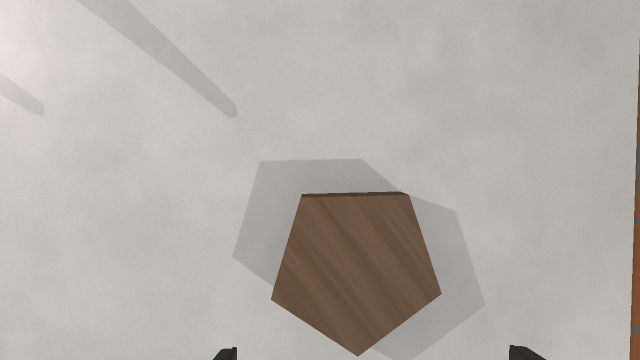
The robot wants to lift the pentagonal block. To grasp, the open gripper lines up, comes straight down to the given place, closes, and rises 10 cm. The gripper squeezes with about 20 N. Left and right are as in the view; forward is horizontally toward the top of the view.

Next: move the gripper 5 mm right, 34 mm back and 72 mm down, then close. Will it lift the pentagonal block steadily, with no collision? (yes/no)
no

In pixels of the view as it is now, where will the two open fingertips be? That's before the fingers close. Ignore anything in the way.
[275, 341] and [438, 339]

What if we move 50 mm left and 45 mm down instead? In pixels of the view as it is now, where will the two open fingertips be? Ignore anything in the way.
[137, 298] and [334, 297]

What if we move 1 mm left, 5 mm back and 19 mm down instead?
[245, 338] and [477, 337]
